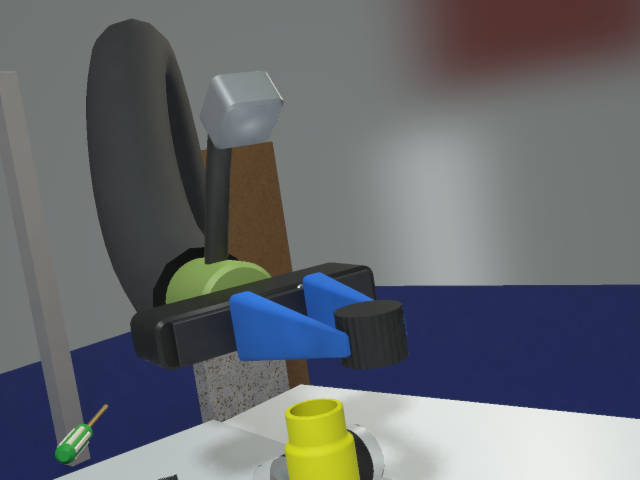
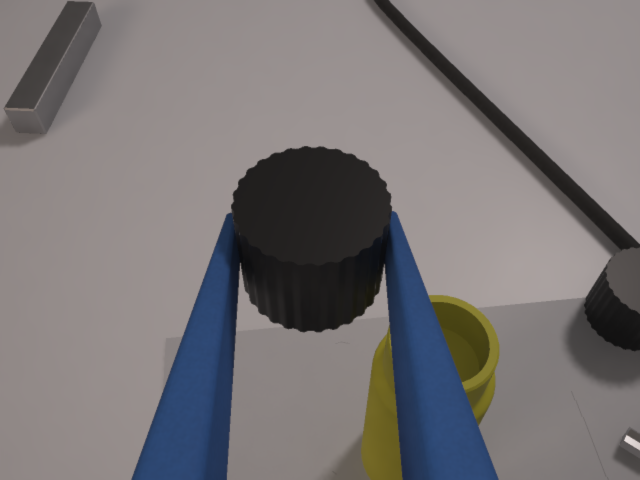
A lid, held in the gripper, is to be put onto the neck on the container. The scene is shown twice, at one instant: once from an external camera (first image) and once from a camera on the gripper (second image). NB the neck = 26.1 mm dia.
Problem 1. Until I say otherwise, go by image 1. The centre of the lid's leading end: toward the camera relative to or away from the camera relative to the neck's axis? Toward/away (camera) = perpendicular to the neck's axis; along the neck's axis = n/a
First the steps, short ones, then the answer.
Image 1: leading end at (374, 358), neck at (313, 407)
Image 2: leading end at (312, 271), neck at (443, 341)
Let g be the gap along the axis, d the offset away from image 1's camera, and s the offset to the right in image 1
s ≈ 30.3 mm
In image 1 it looks 17.2 mm out along the axis: 0.95 g + 0.31 d - 0.01 s = 17.2
In image 2 it looks 5.1 mm out along the axis: 0.5 g - 0.85 d + 0.15 s = 5.1
Solving: g = 15.6 mm, d = 8.5 mm
Answer: away

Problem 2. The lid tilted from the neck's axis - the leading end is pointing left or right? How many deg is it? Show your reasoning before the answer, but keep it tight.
Leading end at (374, 358)
20 mm back along its center line: (368, 315)
If it were straight, that would be at (368, 315)
The difference has a component of 0.0 px left
At about 2.24 px/mm, that's 0.0 / 2.24 = 0.0 mm
Its top leans asin(0.0 / 20) = 0° that way
Answer: 0°

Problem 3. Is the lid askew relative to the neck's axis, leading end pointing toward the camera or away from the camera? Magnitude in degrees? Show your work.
Leading end at (374, 358)
20 mm back along its center line: (368, 315)
If it were straight, that would be at (368, 315)
The difference has a component of 0.2 px toward the camera
At about 0.48 px/mm, that's 0.2 / 0.48 = 0.4 mm
Its top leans asin(0.4 / 20) = 1° that way, so its leading end points away from the camera
Answer: away, 1°

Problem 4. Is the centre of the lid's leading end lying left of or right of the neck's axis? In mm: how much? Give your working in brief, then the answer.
Leading end at (374, 358), neck at (313, 407)
Gap along the axis ≈ 15.8 mm
Pushed straight on, it lands at (379, 392)
Its miss has a component of 67.6 px right
Scale that way ≈ 2.24 px/mm
Offset = 67.6 / 2.24 = 30.2 mm
Answer: right, 30.2 mm
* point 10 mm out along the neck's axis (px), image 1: (310, 386)
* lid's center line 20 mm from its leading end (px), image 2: (311, 212)
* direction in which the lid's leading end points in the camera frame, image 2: [0.00, 0.63, 0.78]
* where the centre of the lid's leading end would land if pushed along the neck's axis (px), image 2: (313, 309)
